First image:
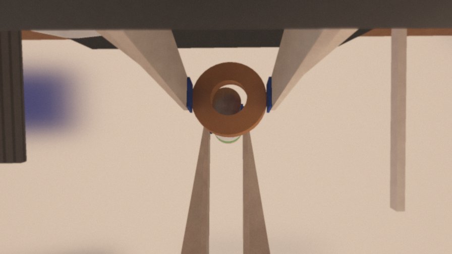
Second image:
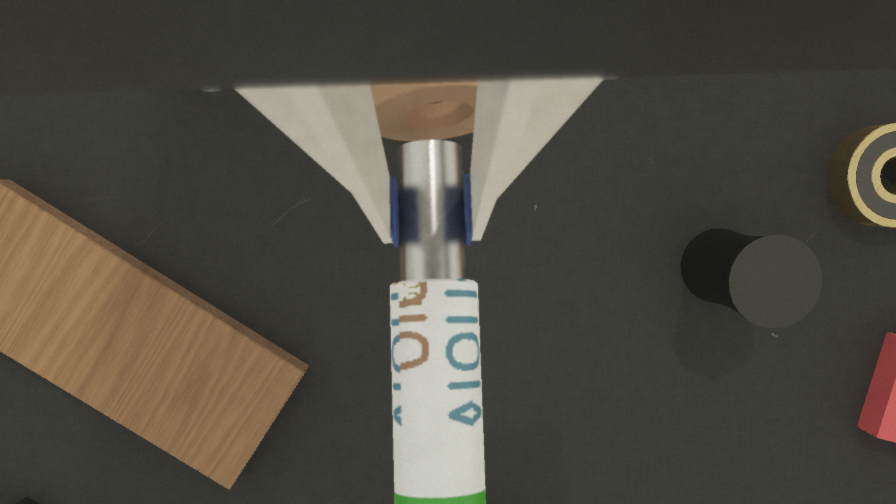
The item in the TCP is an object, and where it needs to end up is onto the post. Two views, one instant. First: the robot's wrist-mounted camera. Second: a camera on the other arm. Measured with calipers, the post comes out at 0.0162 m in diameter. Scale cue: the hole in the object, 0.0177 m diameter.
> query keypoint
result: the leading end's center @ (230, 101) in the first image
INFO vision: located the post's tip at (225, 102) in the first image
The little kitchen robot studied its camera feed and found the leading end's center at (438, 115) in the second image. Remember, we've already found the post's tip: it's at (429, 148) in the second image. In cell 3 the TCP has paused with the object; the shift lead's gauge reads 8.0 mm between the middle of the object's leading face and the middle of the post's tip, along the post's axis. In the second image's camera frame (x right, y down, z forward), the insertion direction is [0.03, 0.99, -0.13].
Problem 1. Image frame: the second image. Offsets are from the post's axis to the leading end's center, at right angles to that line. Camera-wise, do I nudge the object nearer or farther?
farther
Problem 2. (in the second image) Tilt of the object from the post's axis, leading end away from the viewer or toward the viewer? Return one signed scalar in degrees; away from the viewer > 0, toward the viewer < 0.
-4
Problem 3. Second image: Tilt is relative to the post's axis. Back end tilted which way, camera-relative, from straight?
Away from the camera.
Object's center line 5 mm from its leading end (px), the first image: (228, 98)
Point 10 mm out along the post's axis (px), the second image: (428, 109)
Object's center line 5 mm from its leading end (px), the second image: (435, 96)
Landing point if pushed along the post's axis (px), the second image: (439, 147)
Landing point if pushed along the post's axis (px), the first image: (230, 104)
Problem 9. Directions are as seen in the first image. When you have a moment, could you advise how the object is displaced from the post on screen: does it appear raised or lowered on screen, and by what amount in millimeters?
Lowered, 1.4 mm
